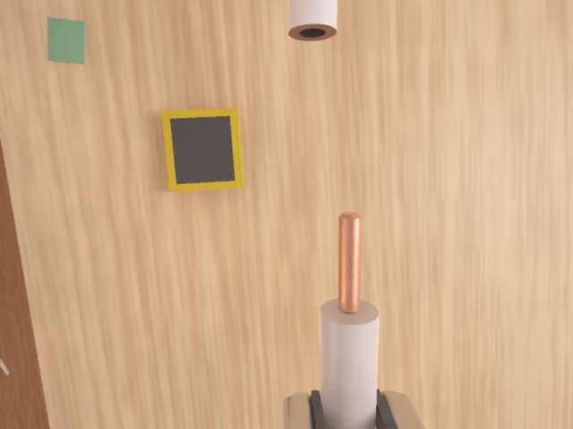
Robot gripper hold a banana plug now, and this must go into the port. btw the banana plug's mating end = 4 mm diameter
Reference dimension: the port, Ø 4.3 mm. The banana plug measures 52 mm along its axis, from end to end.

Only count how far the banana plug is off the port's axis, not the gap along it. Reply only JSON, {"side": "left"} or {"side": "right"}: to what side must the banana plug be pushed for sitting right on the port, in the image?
{"side": "left"}

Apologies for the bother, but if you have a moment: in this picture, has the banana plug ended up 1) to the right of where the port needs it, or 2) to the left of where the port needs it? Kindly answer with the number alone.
1

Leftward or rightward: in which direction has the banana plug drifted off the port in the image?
Rightward
